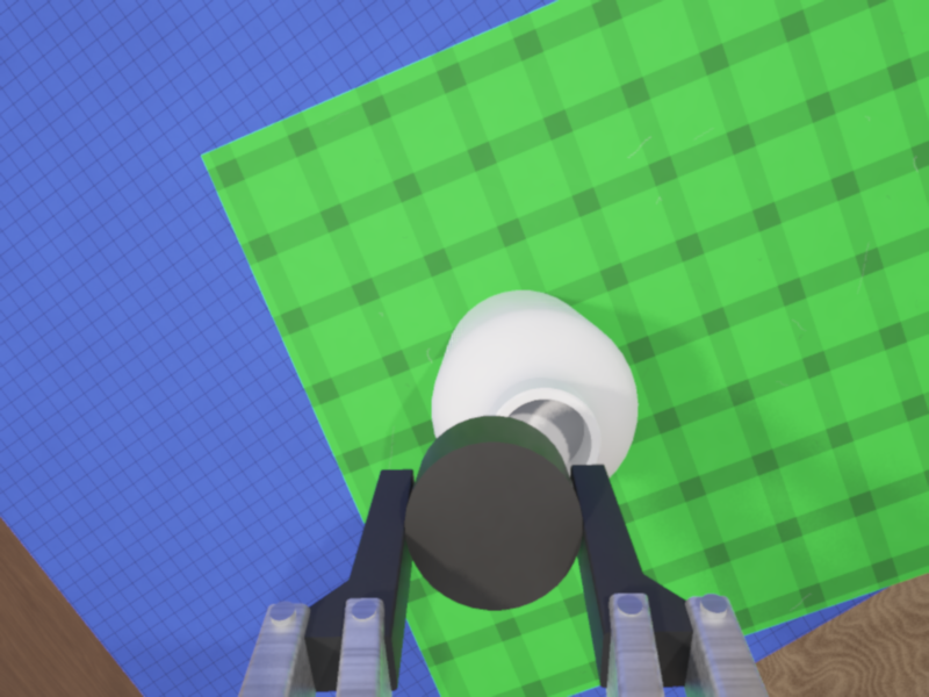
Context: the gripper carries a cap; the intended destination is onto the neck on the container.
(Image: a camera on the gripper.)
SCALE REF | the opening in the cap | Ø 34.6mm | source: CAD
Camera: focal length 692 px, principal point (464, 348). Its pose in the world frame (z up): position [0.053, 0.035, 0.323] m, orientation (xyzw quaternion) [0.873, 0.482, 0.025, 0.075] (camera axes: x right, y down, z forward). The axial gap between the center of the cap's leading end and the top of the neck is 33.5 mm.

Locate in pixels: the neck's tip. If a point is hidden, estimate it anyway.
(544, 444)
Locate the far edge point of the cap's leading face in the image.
(504, 561)
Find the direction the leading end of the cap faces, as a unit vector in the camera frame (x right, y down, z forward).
[0.03, -0.15, 0.99]
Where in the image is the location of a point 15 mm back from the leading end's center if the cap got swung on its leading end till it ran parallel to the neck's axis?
(493, 513)
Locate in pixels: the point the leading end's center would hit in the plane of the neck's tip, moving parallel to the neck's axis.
(491, 449)
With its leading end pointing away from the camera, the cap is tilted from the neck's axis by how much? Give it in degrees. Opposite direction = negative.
0
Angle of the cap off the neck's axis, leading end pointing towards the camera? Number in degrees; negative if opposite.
0
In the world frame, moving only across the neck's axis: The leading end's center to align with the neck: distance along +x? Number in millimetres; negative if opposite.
7
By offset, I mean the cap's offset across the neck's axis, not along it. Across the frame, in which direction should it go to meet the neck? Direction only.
right
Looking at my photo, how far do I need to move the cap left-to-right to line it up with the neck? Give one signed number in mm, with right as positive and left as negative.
+16 mm
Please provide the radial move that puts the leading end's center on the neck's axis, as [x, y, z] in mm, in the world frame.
[7.0, 14.0, 0.0]
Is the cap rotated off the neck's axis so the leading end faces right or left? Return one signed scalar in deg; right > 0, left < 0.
0
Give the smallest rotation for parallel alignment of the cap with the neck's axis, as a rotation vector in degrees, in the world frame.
[0, 0, 0]
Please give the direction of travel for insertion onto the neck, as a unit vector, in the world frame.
[0.00, 0.00, -1.00]
